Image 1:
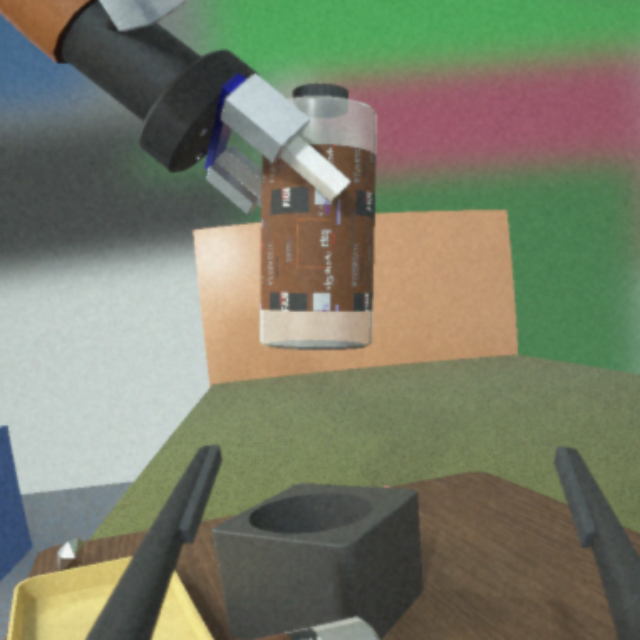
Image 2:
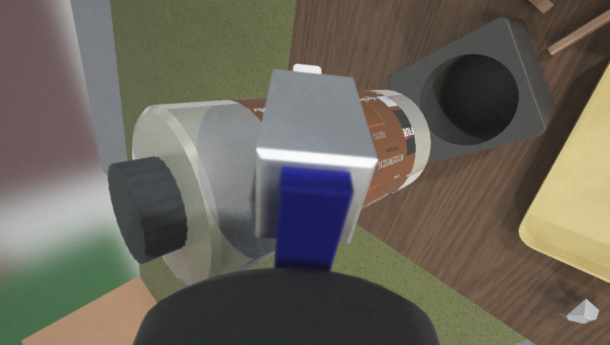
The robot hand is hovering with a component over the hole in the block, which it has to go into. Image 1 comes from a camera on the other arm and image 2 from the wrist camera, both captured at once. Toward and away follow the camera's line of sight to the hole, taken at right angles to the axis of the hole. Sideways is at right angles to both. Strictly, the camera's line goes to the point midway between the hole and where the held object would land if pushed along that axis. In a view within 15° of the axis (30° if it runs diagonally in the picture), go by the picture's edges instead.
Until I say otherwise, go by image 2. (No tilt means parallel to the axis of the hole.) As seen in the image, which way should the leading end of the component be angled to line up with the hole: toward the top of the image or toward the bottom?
top
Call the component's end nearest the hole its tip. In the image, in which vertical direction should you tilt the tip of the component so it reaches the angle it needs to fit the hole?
Up
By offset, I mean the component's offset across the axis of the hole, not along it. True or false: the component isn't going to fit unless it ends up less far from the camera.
True
